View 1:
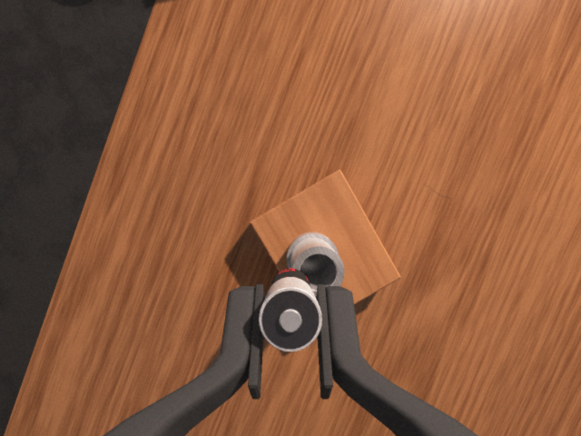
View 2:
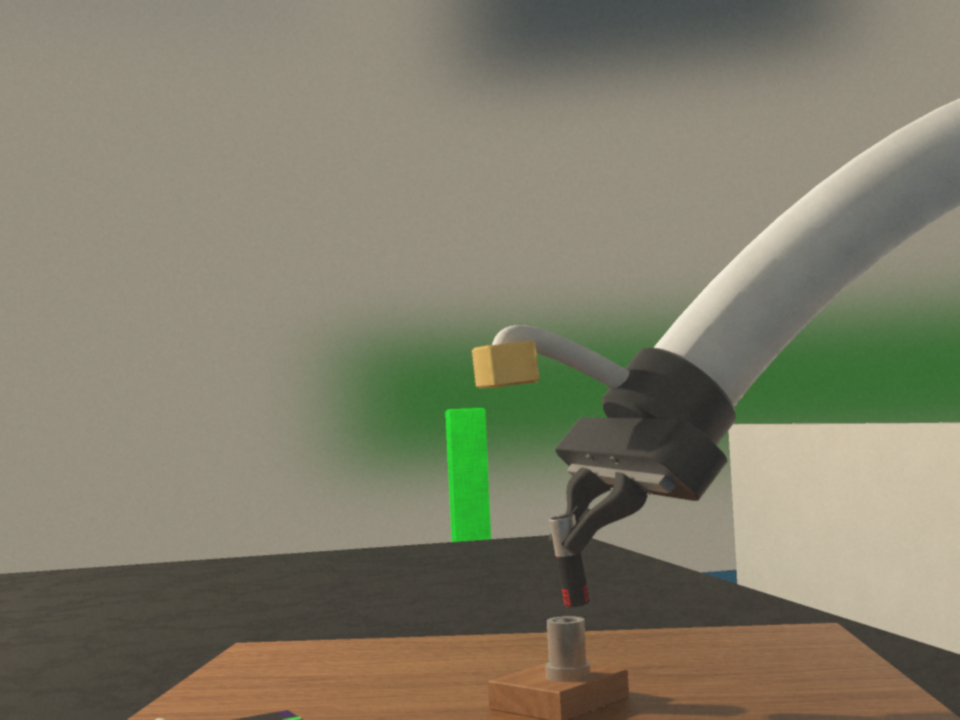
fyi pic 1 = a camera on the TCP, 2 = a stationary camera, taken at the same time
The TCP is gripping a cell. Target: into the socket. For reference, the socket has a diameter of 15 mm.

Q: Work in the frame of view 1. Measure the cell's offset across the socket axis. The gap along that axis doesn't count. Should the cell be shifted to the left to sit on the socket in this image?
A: No

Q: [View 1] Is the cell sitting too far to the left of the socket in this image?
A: Yes

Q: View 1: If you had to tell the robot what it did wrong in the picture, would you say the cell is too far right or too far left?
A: I'd say it's too far left.

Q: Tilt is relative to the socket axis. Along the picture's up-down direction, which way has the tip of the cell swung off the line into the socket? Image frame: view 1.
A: Downward

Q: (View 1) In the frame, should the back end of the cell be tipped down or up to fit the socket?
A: down

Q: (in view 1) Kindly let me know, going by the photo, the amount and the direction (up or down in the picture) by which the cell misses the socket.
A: Down, 3.1 mm

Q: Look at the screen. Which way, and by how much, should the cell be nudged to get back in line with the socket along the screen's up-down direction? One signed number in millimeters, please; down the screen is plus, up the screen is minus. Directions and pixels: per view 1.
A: -3.1 mm
